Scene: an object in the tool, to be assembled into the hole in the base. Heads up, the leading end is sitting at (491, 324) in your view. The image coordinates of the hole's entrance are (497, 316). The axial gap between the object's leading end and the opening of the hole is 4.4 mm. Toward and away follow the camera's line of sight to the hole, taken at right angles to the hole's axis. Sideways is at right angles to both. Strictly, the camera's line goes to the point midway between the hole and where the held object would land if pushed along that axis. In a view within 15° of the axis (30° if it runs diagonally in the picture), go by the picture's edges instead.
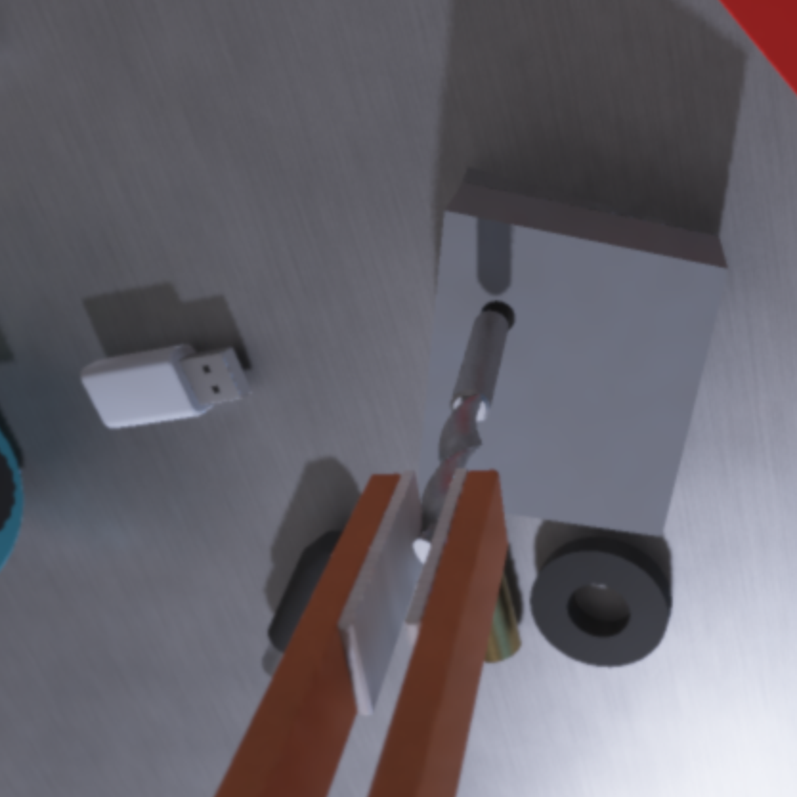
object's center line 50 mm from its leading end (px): (452, 474)
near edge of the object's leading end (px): (495, 313)
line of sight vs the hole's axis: 23°
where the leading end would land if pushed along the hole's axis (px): (494, 316)
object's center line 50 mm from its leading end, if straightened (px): (448, 451)
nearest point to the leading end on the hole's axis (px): (495, 325)
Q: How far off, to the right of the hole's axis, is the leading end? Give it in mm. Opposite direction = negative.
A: -1
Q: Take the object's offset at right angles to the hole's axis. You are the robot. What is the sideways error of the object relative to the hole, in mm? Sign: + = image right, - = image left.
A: -1 mm
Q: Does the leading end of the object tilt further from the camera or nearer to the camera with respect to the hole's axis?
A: nearer
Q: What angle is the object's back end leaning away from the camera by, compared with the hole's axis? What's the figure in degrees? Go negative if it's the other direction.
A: +4
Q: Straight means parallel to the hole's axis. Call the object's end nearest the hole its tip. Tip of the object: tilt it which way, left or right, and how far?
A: 2° to the right
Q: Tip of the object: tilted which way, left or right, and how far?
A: 2° to the left
